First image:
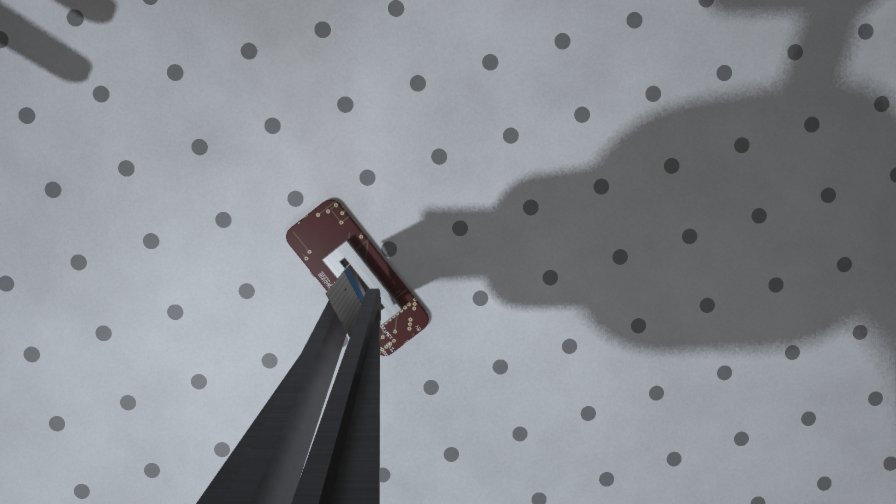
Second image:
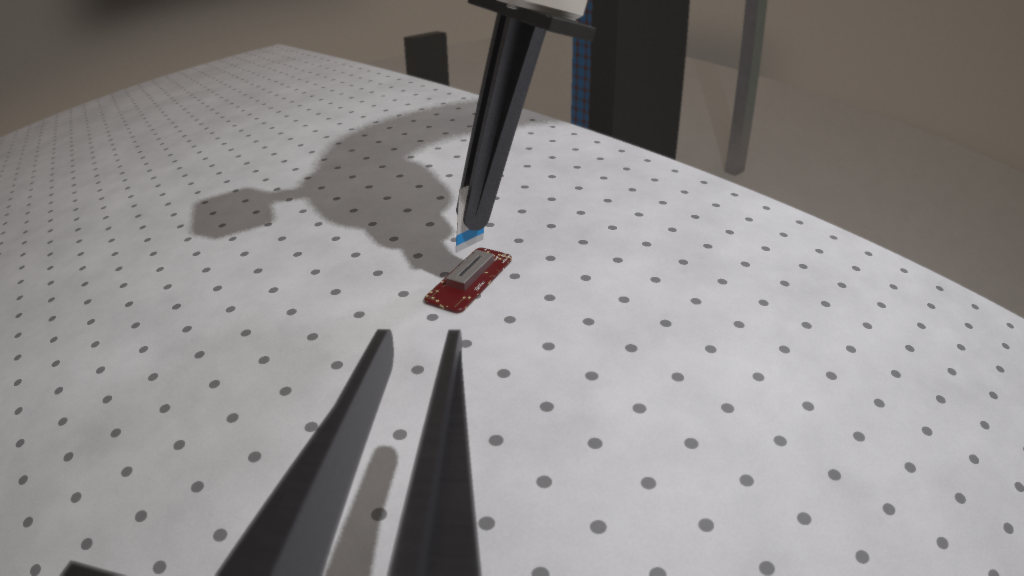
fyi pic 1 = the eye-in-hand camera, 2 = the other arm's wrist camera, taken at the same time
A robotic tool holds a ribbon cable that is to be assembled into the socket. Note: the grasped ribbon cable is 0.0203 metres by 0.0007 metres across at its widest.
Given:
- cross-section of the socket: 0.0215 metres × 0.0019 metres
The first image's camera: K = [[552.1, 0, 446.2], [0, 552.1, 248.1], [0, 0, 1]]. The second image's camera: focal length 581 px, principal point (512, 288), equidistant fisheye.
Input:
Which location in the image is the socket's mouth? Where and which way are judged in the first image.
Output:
(362, 284)
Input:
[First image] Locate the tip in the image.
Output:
(363, 292)
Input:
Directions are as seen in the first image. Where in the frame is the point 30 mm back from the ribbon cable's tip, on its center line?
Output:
(347, 321)
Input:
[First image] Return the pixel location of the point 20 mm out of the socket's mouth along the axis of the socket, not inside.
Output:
(354, 294)
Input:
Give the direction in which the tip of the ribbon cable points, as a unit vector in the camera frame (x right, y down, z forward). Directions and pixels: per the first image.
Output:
[0.00, -0.19, 0.98]
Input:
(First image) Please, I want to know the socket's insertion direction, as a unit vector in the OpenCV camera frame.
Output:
[-0.03, -0.08, 1.00]
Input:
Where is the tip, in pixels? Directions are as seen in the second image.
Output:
(469, 245)
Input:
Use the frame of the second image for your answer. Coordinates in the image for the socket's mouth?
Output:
(470, 265)
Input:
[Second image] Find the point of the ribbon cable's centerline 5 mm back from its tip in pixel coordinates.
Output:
(470, 237)
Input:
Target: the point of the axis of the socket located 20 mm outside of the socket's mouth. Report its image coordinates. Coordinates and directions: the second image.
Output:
(468, 231)
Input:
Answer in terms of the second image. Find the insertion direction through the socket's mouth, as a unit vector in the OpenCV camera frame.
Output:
[0.02, 0.82, 0.57]
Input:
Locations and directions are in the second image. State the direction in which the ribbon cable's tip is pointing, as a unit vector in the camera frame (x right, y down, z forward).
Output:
[-0.10, 0.83, 0.55]
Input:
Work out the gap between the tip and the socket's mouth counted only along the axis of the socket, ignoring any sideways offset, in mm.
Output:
10 mm
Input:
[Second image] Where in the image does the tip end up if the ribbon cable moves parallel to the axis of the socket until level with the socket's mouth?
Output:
(470, 263)
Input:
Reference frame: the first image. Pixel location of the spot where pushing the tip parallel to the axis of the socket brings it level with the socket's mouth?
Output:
(367, 287)
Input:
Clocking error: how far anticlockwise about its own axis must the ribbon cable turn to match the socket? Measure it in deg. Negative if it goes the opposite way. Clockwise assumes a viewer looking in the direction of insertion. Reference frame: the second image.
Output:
12
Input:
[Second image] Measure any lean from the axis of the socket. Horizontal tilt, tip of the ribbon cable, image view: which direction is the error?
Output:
Left
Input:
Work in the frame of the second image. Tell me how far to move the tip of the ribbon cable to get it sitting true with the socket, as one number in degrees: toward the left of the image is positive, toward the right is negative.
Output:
-7°
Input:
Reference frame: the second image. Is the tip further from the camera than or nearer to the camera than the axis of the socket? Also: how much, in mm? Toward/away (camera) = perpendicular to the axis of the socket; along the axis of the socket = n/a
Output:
further, 2 mm
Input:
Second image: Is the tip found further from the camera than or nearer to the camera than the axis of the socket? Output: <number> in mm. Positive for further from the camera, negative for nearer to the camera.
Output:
2
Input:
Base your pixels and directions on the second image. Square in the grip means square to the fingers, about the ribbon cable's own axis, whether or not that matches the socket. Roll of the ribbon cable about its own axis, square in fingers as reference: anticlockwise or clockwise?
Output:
anticlockwise
